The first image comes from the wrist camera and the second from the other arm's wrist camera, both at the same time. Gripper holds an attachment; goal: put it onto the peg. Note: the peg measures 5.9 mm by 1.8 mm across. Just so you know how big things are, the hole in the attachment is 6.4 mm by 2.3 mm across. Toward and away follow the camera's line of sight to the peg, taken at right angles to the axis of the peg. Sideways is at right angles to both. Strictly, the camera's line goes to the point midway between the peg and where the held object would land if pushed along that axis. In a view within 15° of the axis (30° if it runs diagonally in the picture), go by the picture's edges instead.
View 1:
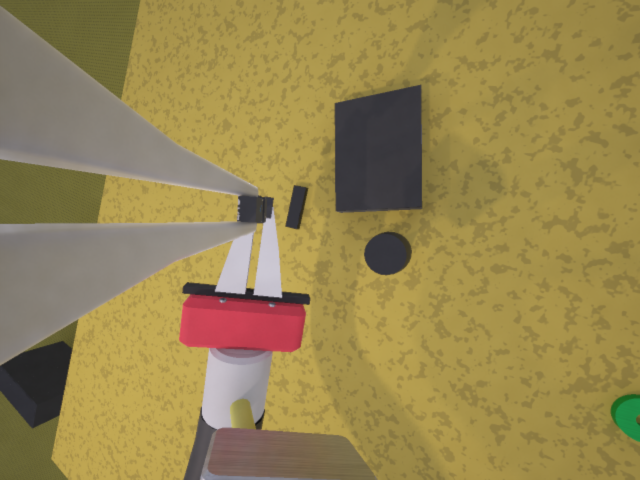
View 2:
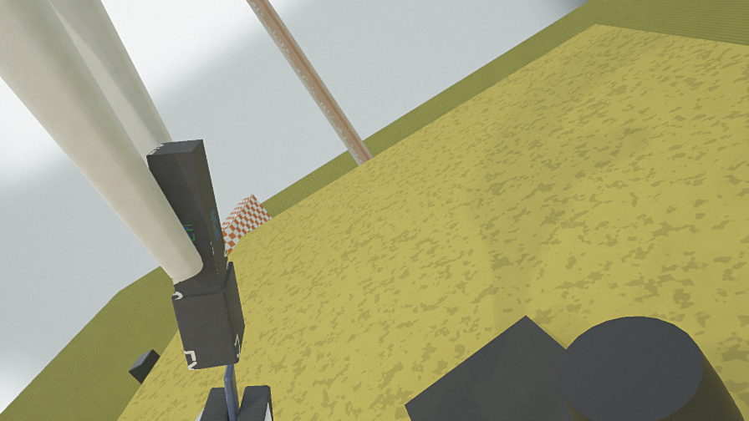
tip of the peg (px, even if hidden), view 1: (260, 208)
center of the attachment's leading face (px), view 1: (257, 209)
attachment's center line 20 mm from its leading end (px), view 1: (254, 209)
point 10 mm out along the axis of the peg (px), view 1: (260, 209)
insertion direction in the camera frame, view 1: [-0.17, -0.15, 0.97]
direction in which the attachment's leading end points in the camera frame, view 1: [-0.11, -0.10, 0.99]
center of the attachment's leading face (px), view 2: (218, 347)
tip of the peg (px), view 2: (228, 370)
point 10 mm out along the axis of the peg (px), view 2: (223, 335)
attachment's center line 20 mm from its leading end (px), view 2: (202, 268)
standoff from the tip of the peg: 7 mm
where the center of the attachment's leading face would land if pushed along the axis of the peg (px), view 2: (222, 373)
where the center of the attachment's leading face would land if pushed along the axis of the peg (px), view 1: (258, 209)

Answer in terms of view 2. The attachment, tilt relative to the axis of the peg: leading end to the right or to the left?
right

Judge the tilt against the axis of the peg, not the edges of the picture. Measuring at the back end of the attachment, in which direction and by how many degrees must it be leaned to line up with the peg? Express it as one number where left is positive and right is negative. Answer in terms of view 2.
-3°

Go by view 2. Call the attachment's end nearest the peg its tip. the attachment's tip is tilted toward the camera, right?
yes

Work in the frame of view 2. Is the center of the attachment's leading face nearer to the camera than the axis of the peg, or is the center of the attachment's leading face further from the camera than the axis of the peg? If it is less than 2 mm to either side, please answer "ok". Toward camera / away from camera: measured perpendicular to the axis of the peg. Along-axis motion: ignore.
ok

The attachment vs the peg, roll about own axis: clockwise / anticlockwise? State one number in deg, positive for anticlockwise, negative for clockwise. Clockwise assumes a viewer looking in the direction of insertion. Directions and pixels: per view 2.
0

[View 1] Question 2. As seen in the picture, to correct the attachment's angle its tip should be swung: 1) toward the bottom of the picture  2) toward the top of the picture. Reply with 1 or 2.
2

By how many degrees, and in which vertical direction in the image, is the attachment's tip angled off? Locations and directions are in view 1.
3° down
